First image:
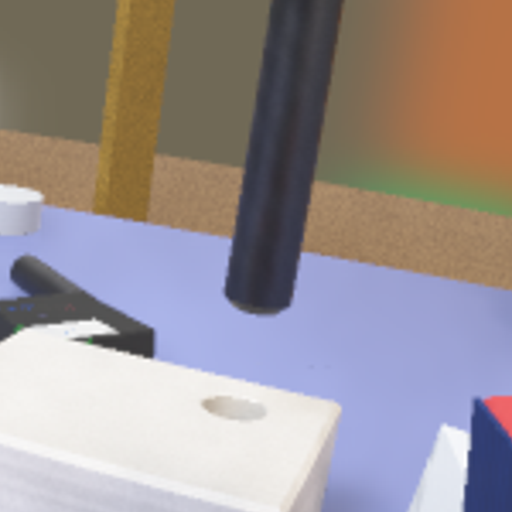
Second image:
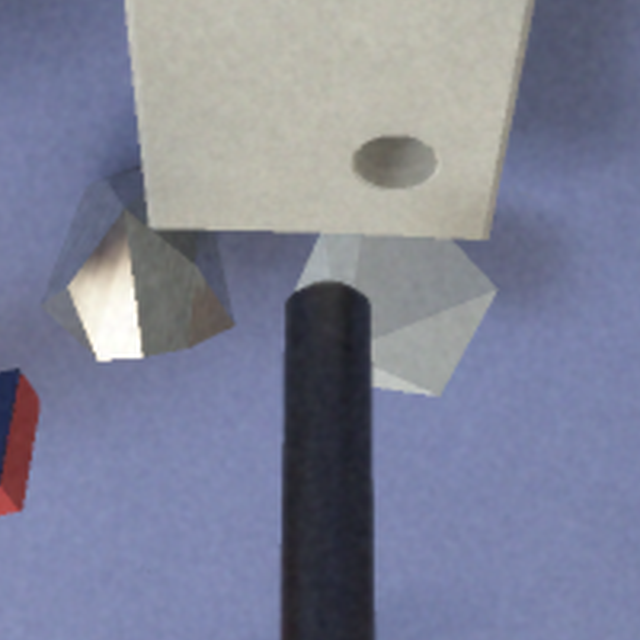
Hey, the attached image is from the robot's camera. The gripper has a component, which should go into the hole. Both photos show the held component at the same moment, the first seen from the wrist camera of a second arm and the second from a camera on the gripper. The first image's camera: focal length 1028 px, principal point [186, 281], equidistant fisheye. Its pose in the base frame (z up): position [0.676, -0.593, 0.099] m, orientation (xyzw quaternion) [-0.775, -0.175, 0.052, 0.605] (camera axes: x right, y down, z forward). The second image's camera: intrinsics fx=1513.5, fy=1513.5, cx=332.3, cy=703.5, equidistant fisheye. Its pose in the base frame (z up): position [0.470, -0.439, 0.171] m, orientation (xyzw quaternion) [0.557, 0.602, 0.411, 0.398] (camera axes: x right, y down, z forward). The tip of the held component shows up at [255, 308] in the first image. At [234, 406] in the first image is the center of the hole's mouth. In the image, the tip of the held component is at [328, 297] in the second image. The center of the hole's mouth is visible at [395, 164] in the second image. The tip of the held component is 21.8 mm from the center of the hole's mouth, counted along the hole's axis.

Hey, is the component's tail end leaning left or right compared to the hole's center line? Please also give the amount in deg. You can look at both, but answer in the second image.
right, 1.3°

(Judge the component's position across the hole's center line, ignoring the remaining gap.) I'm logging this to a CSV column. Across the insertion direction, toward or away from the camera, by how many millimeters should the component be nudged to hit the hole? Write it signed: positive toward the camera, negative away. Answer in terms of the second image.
2.5

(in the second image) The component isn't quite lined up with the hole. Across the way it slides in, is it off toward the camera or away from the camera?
away

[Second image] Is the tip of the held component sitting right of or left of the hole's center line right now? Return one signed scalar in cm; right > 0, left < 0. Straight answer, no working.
-0.90

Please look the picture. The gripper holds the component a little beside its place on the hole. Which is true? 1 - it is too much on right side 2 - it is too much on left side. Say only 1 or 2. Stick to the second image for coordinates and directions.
2
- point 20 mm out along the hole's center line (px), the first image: [251, 302]
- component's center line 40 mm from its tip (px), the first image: [296, 70]
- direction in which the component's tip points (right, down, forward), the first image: [-0.15, 0.96, 0.25]
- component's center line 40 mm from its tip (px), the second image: [327, 566]
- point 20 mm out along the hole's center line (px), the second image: [395, 276]
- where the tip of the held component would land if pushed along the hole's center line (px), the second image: [331, 174]
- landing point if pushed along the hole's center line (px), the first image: [236, 427]
